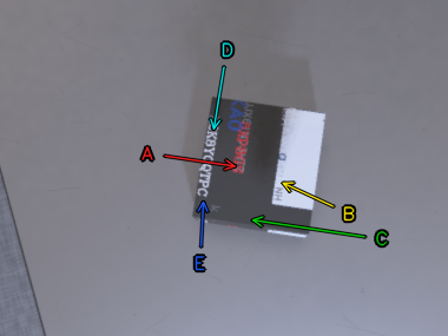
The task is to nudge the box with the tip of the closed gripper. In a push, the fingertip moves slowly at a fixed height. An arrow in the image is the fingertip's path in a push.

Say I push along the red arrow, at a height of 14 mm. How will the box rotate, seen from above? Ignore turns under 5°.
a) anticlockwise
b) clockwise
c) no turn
c
